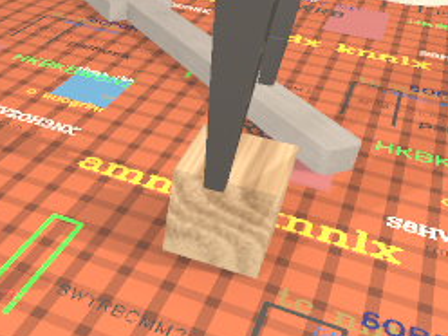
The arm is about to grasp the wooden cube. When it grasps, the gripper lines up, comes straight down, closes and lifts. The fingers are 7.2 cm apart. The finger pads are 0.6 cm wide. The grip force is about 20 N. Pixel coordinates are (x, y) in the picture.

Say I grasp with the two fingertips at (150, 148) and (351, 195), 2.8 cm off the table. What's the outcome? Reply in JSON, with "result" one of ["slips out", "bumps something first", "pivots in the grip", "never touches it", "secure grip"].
{"result": "secure grip"}
